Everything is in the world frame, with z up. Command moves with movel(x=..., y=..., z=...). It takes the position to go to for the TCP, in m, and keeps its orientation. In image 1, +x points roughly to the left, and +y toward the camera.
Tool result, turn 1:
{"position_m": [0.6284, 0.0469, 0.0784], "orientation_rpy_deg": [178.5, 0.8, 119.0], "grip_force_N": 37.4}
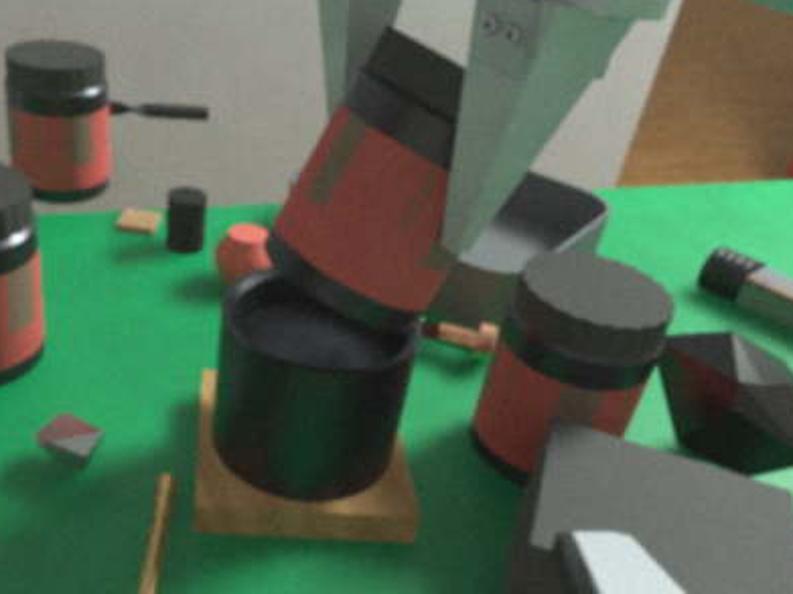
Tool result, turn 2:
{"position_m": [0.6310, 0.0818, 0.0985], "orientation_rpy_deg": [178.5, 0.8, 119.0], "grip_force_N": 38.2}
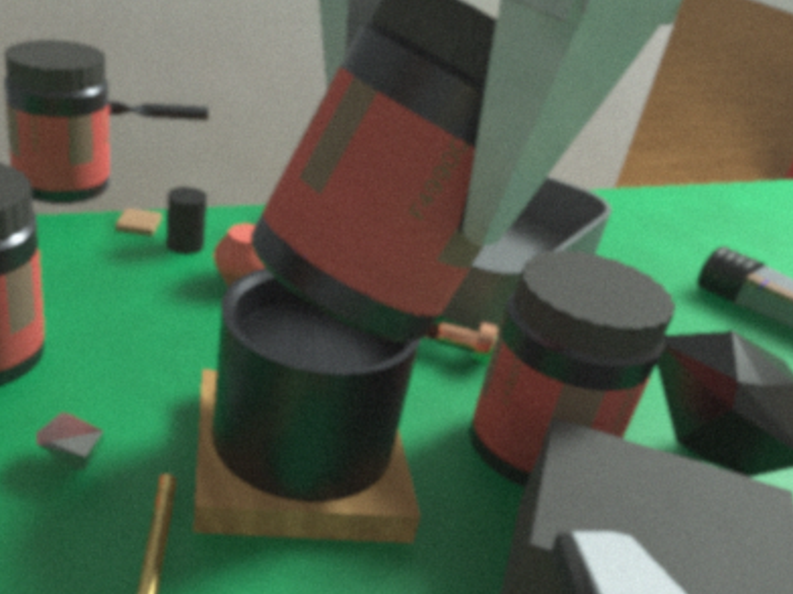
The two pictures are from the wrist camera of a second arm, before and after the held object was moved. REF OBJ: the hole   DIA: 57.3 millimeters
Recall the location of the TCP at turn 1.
[0.6284, 0.0469, 0.0784]
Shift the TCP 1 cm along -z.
movel(x=0.6310, y=0.0818, z=0.0885)
